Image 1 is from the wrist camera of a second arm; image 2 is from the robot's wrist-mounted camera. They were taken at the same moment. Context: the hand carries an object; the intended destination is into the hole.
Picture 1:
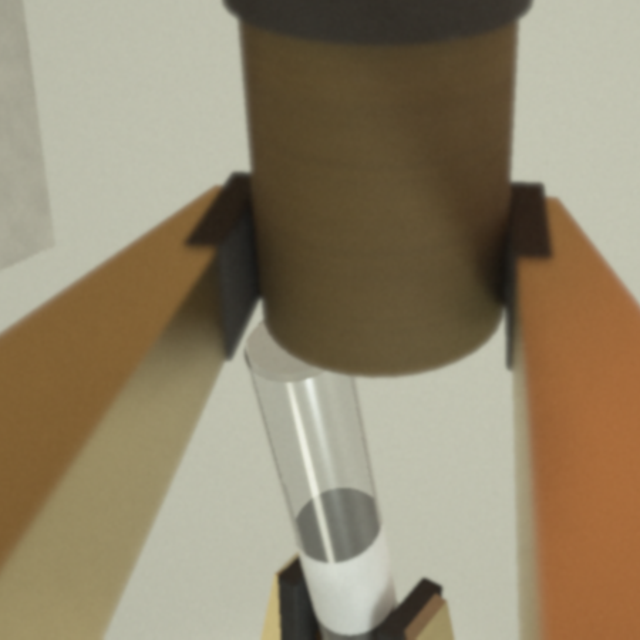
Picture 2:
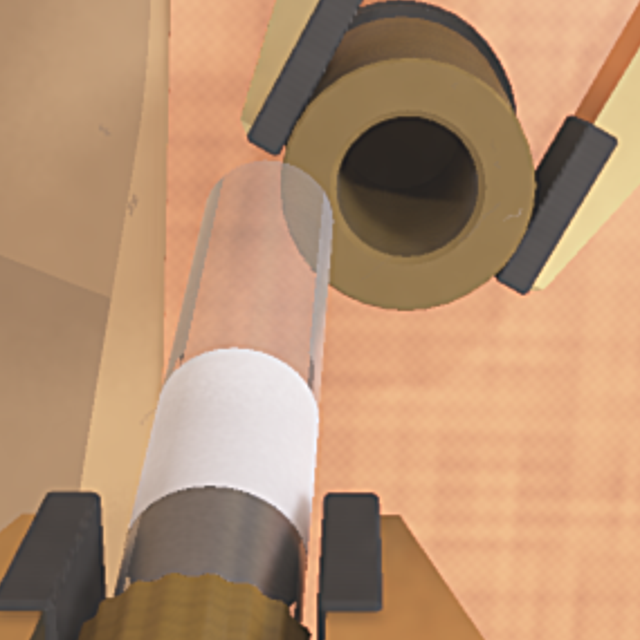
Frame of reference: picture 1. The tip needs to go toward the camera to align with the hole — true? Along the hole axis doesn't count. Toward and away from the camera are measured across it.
Yes
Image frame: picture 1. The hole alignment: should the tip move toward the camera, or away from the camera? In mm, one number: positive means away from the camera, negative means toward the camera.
-11.0
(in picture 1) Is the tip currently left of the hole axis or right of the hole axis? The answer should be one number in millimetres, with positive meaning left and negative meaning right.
12.6
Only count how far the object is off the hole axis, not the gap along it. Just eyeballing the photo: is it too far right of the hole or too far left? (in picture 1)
It's too far left.
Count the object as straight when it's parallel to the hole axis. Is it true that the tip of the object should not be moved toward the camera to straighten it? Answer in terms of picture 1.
Yes
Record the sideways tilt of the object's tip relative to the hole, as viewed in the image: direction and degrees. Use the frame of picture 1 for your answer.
Left, 6.1°
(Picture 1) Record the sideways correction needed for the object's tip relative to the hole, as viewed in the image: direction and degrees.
Right, 6.1°
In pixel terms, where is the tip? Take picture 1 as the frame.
(294, 338)
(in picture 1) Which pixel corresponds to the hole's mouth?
(384, 305)
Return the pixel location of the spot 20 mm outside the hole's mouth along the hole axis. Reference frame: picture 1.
(386, 422)
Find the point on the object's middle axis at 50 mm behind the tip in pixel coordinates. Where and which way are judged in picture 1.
(341, 537)
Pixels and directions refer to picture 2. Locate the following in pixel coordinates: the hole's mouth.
(407, 189)
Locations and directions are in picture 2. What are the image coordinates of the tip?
(268, 217)
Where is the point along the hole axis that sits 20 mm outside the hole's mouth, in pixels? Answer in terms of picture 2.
(412, 227)
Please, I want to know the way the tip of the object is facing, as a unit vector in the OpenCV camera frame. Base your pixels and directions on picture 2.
[0.04, -0.56, 0.82]
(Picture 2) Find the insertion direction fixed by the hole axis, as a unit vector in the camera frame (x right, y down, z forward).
[0.02, -0.40, 0.92]
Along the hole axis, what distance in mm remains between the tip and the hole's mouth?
12.4 mm
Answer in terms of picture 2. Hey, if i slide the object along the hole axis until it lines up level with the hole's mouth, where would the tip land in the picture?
(274, 194)
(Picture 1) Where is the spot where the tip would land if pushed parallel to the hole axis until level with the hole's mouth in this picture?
(290, 266)
